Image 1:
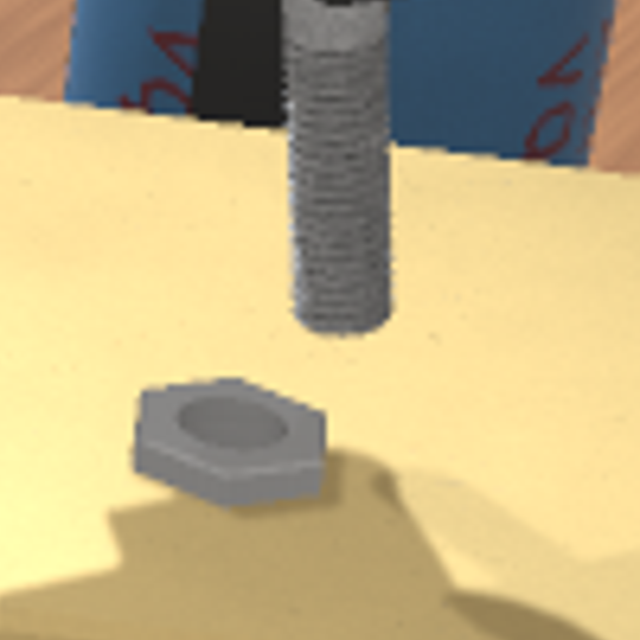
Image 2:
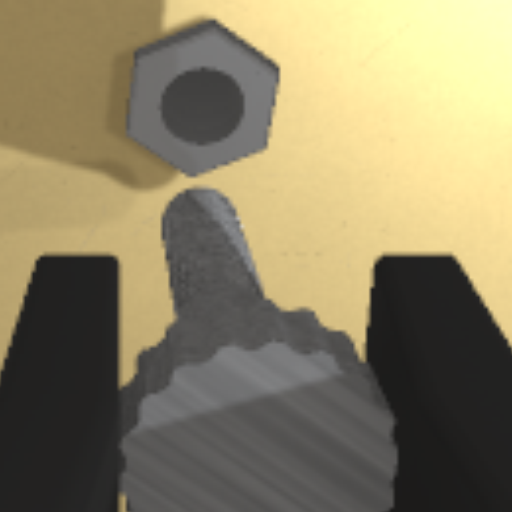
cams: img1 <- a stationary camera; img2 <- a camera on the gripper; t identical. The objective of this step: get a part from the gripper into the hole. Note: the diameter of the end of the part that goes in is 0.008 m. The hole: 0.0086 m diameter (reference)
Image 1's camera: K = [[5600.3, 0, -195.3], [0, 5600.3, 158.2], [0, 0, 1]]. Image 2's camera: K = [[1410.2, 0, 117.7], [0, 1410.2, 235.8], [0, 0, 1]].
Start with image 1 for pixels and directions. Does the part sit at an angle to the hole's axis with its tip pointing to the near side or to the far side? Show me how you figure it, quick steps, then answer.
If it were straight, the part would be seen about 64° from end-on
It's seen about 59° from end-on
Its back end leans 64 - 59 = 5° to the near side, so its tip points to the far side
Answer: Far side

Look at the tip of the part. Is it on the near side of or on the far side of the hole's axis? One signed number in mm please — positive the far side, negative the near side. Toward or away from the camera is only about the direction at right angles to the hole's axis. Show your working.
Image 1: tip at [342, 313], hole at [231, 423]
Image 2: tip at [199, 223], hole at [202, 106]
Let g be the gap along the axis, d the offset away from image 1's camera, and s the offset to the right in image 1
s ≈ 7.3 mm
In image 1 it looks 9.7 mm out along the axis: 0.89 g + 0.46 d = 9.7
In image 2 it looks -1.7 mm across the axis (right is positive): 0.69 d - 0.73 s = -1.7
Solving: g = 8.2 mm, d = 5.3 mm
Answer: 5.3

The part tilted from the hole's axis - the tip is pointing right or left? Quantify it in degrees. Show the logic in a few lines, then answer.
Tip at [342, 313]
20 mm back along its center line: [336, 87]
If it were straight, that would be at [377, 80]
The difference has a component of 39.5 px left
At about 13.19 px/mm, that's 39.5 / 13.19 = 3.0 mm
Its back end leans asin(3.0 / 20) = 9° that way, so its tip points right
Answer: 9° right

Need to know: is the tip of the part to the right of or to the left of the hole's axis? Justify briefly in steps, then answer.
Tip at [342, 313], hole at [231, 423]
Gap along the axis ≈ 8.2 mm
Pushed straight in, it lands at [329, 406]
Its miss has a component of 93.8 px right
Scale that way ≈ 12.86 px/mm
Offset = 93.8 / 12.86 = 7.3 mm
Answer: Right
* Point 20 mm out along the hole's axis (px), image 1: [264, 192]
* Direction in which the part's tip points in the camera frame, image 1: [0.07, 0.87, 0.48]
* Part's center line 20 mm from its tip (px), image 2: [218, 300]
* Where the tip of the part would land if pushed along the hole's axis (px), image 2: [195, 184]

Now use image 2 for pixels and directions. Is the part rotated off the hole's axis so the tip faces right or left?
Left

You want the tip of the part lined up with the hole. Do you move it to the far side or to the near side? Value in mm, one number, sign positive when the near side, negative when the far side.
8.8

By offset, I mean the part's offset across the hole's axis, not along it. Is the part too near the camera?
No
